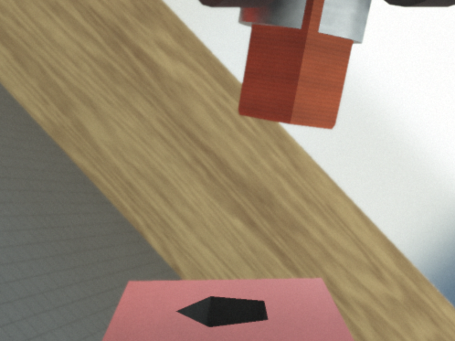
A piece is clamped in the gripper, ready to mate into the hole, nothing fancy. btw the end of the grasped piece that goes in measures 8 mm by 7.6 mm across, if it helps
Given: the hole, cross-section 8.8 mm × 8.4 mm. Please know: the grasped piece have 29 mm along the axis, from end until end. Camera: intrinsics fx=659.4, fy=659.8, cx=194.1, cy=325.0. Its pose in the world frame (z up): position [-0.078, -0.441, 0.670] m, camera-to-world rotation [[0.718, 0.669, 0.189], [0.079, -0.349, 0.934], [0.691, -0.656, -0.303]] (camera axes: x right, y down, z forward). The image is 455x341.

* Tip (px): (284, 121)
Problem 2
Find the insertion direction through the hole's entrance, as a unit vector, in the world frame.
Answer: [0.71, 0.00, -0.70]
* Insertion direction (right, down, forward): [0.03, 0.94, 0.35]
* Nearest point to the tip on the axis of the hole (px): (223, 122)
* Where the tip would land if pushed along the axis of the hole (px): (280, 310)
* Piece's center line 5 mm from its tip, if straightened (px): (285, 56)
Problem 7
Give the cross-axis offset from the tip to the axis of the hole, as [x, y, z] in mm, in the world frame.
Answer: [-3.5, 0.0, -3.6]
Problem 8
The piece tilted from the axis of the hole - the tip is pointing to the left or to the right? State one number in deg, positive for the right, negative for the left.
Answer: -10
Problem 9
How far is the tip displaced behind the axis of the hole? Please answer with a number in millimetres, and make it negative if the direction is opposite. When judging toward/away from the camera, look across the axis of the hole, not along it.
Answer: 0.0
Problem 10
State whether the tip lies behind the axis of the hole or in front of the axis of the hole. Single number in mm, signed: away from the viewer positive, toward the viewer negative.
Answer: 0.0
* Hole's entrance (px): (225, 310)
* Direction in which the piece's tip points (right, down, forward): [-0.15, 0.93, 0.35]
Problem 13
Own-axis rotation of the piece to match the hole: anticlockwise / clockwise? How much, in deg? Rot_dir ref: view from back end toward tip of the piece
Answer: Clockwise, 19 deg
